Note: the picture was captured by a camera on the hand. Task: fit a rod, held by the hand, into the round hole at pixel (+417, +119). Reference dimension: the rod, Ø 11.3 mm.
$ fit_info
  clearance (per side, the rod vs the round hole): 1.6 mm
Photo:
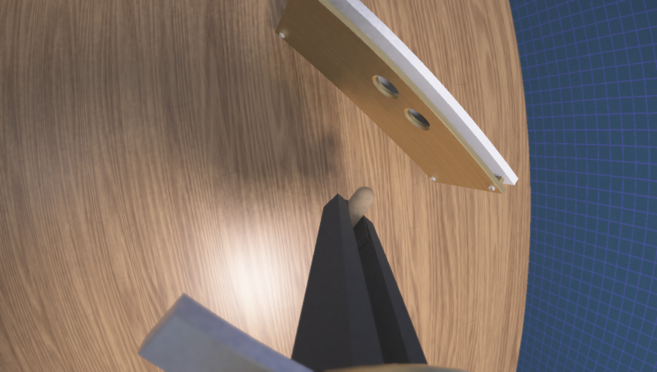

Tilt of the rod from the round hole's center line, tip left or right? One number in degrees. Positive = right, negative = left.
0
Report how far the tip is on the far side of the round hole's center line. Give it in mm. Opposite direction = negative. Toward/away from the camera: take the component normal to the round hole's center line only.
13.9
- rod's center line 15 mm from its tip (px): [353, 210]
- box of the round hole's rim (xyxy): [406, 110, 428, 128]
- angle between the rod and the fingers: 66°
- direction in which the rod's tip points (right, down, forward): [0.62, -0.78, 0.08]
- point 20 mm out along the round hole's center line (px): [395, 147]
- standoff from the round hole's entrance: 42.9 mm
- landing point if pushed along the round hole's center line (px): [415, 130]
